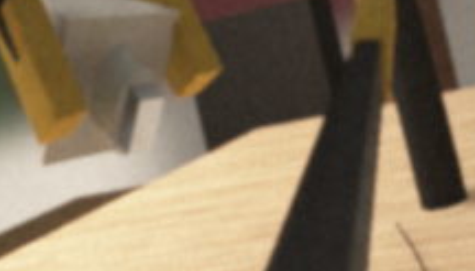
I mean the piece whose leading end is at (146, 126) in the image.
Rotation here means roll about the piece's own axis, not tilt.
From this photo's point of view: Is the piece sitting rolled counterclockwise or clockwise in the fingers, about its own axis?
clockwise
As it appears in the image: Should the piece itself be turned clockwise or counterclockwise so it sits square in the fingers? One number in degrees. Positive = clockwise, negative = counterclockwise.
-7
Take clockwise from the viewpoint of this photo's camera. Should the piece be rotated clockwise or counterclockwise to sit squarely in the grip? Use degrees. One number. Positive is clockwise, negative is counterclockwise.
-7
